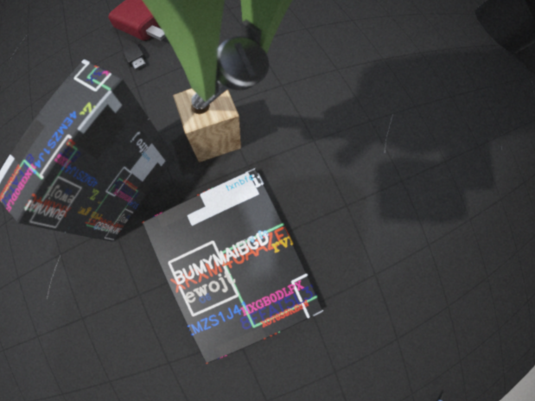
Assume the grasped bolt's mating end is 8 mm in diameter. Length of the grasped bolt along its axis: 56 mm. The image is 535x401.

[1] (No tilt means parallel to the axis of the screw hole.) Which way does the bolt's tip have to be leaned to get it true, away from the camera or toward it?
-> Toward

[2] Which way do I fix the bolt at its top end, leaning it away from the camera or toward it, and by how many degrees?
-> Away from the camera, 25°

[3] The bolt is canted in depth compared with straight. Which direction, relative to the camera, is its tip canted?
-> Away from the camera

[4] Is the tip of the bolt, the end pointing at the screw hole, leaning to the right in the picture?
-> No
